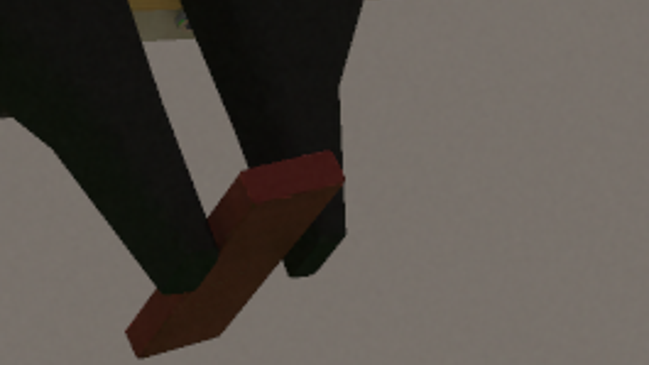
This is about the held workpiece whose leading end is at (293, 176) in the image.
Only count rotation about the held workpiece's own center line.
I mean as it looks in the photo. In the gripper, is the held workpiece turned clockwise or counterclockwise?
counterclockwise
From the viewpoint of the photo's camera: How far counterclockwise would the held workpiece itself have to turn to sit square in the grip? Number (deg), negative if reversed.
-6.3
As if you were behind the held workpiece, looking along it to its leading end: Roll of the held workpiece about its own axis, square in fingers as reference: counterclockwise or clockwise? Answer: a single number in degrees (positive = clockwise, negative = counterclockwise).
+6.3
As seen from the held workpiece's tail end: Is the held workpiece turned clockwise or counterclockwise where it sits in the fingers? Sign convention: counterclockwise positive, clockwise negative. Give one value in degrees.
-6.3
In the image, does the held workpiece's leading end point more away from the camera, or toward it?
toward
